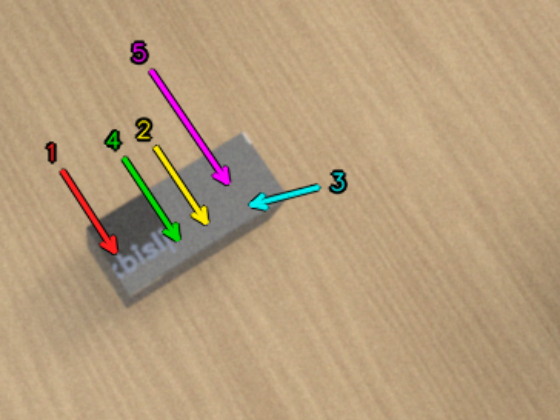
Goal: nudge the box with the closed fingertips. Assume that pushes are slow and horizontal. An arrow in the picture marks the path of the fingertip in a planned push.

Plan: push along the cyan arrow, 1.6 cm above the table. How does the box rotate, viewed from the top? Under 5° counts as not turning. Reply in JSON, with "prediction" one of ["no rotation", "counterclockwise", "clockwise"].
{"prediction": "no rotation"}
